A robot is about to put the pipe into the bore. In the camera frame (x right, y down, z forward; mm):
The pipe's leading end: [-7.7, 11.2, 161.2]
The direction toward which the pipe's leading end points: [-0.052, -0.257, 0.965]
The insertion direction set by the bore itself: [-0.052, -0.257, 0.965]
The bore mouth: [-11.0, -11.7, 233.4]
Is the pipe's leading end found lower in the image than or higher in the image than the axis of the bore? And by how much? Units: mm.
lower, 3.5 mm

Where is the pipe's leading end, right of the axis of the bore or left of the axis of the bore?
left

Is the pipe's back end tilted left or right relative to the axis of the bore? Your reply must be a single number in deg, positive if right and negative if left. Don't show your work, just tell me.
0

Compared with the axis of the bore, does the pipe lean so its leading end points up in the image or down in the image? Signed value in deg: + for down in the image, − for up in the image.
0
